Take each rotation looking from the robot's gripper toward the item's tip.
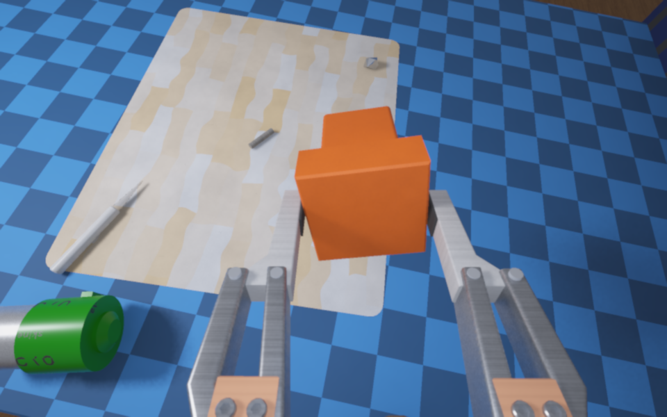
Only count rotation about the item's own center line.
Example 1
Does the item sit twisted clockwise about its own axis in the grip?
no
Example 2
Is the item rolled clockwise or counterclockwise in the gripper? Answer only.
counterclockwise
